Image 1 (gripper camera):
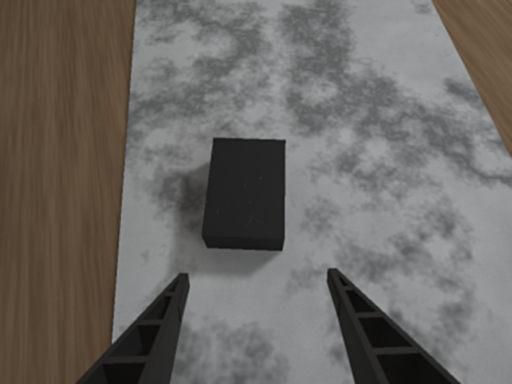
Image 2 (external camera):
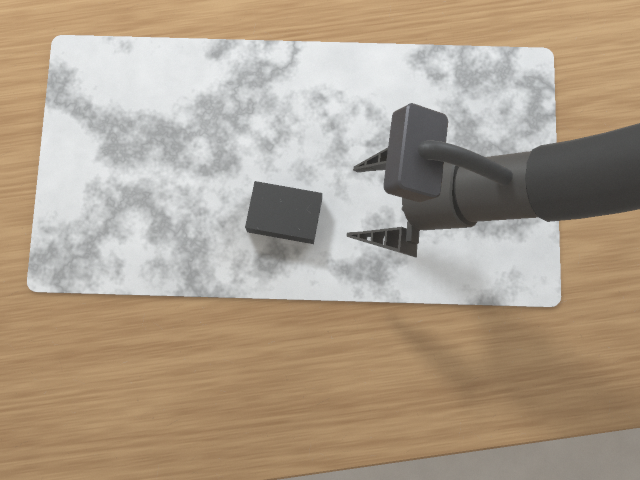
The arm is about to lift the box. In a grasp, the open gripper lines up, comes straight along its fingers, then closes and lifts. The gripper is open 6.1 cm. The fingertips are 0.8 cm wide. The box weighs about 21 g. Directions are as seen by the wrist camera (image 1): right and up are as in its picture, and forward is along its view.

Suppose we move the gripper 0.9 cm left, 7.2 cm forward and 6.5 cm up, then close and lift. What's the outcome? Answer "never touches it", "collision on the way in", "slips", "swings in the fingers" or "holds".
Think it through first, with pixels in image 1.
Open fingertips: [197, 152] and [291, 148]
Their height above the table: 2.8 cm
Way in: clear.
Between the pads: nothing. They close 0.1 cm to the side of it.
Answer: never touches it
